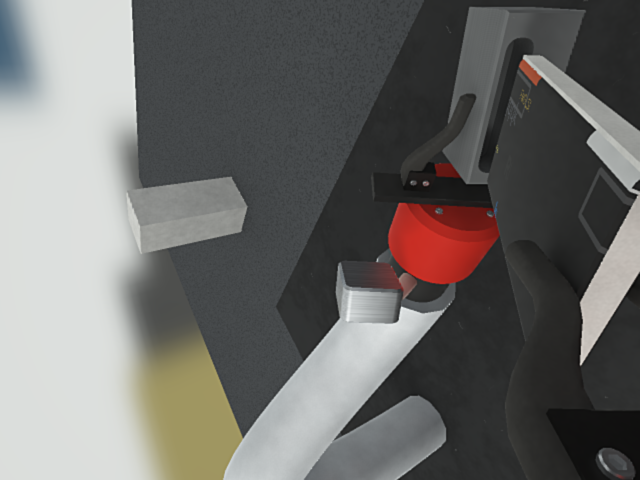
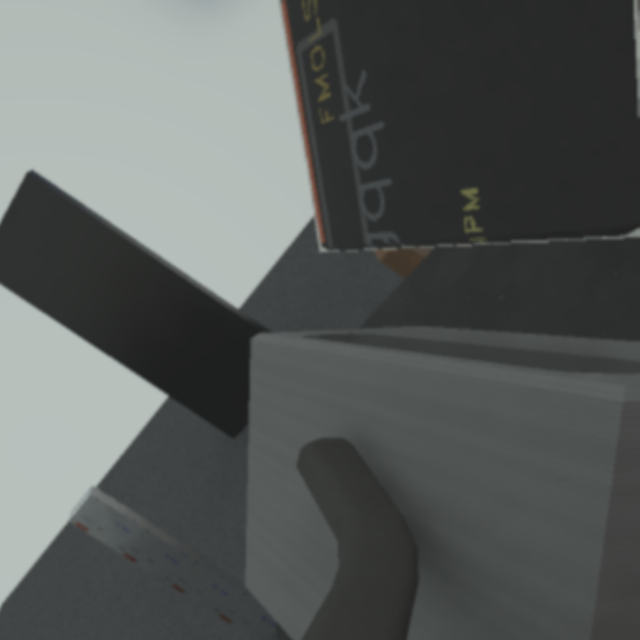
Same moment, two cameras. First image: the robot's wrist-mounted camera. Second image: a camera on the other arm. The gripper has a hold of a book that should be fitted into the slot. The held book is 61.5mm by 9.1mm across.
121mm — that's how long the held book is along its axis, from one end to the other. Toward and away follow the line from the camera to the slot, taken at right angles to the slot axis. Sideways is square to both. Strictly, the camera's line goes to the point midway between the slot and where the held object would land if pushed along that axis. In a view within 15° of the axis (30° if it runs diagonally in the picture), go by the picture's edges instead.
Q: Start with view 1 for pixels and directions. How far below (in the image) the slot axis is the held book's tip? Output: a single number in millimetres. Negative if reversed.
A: 3.8
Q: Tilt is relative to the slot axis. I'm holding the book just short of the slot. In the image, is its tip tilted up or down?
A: Up
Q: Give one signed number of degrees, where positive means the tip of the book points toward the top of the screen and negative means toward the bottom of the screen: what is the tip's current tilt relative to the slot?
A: 2.0
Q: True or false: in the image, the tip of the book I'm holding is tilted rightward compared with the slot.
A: True
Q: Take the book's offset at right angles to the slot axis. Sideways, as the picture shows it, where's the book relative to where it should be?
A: Too far left
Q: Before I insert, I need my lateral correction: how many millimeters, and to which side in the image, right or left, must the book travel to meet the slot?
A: 0.6 mm, right
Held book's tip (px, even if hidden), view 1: (511, 127)
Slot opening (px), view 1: (503, 111)
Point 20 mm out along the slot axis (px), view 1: (521, 123)
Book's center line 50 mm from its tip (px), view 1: (533, 171)
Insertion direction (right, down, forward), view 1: [0.01, -0.54, 0.84]
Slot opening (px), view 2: (436, 347)
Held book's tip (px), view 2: (459, 238)
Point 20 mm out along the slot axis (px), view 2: (449, 191)
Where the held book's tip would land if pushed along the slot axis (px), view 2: (450, 349)
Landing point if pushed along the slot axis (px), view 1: (500, 119)
